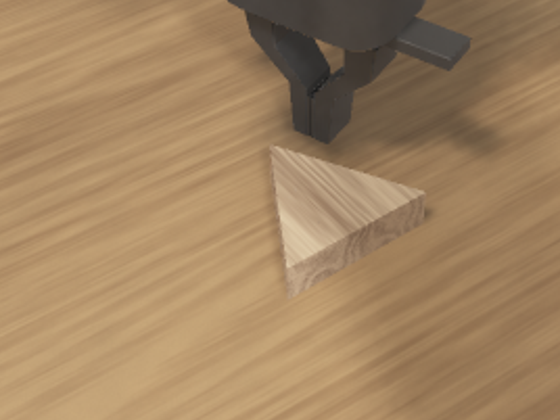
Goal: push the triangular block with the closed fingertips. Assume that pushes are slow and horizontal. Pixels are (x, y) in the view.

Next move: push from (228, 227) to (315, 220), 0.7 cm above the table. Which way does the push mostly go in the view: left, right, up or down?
right

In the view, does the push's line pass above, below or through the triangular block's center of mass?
Through it

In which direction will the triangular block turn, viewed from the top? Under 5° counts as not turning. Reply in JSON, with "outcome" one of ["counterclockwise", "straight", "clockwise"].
{"outcome": "straight"}
